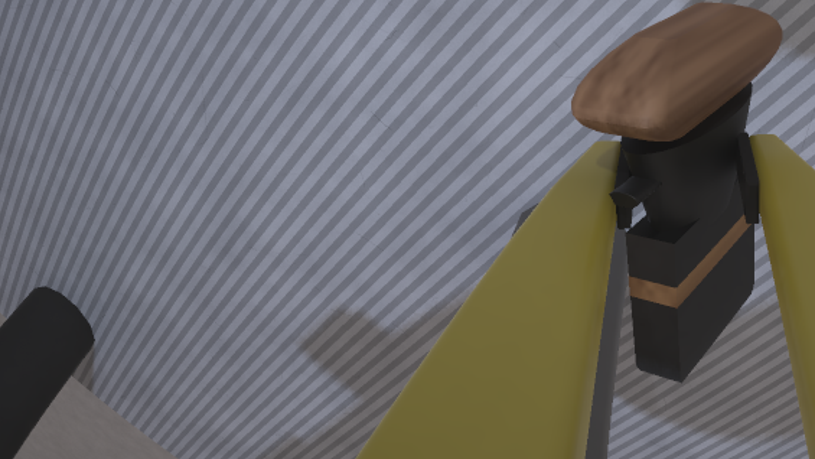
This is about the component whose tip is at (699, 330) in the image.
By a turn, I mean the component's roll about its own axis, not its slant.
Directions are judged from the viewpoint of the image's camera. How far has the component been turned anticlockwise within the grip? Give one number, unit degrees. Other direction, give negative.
-28
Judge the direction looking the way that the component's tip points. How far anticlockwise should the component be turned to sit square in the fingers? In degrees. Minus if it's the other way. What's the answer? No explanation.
28
